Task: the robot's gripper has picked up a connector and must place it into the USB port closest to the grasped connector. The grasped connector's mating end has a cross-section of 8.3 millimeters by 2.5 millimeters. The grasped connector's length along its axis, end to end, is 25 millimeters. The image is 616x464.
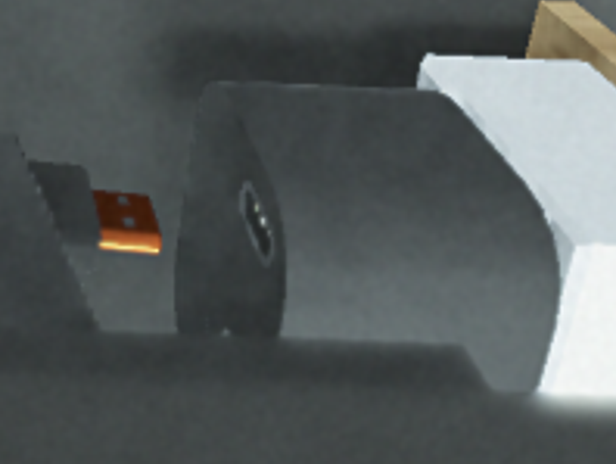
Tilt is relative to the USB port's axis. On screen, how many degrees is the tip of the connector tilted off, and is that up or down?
3°, down
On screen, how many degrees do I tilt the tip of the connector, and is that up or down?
3°, up
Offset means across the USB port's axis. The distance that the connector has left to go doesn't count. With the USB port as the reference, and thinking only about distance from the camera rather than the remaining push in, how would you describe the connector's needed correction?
Closer to the camera
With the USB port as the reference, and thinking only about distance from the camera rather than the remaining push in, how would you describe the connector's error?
Further from the camera than the target
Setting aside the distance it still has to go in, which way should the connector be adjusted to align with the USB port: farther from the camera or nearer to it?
Nearer
